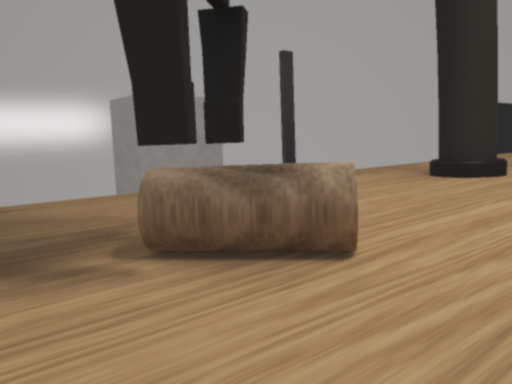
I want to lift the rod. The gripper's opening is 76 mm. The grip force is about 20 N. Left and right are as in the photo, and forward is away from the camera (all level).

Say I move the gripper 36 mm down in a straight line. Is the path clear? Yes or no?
Yes
